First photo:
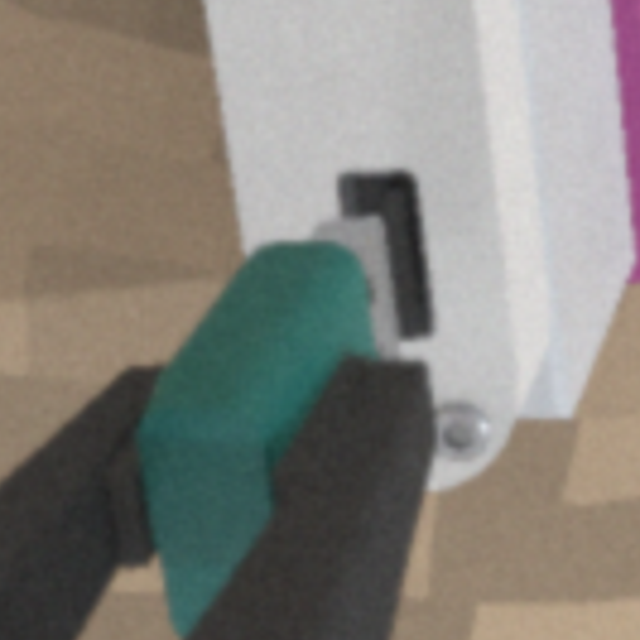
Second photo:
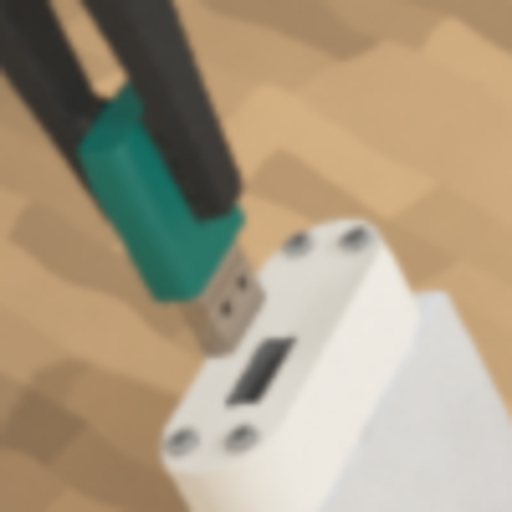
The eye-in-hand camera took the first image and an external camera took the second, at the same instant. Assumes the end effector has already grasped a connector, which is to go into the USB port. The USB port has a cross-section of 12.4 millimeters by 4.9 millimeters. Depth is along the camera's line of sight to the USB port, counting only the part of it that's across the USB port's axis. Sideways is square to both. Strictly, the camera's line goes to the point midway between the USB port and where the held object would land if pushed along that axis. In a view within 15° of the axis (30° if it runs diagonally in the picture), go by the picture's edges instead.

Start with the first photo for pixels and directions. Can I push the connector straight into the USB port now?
Yes. It's lined up and straight, so slide it straight in.
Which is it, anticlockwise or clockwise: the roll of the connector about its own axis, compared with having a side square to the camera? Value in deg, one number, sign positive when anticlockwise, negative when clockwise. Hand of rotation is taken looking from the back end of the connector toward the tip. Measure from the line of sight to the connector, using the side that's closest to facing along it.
36
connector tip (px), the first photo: [362, 295]
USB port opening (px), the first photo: [387, 256]
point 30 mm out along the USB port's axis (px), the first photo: [280, 426]
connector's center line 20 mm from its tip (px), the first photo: [289, 412]
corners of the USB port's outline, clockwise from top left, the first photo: [342, 177], [409, 176], [430, 333], [364, 334]
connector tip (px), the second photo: [237, 328]
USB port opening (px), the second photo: [261, 371]
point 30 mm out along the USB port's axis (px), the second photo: [169, 201]
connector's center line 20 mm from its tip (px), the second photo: [176, 214]
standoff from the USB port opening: 7.7 mm
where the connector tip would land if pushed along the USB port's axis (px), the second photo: [261, 371]
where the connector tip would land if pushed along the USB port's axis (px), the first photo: [387, 256]
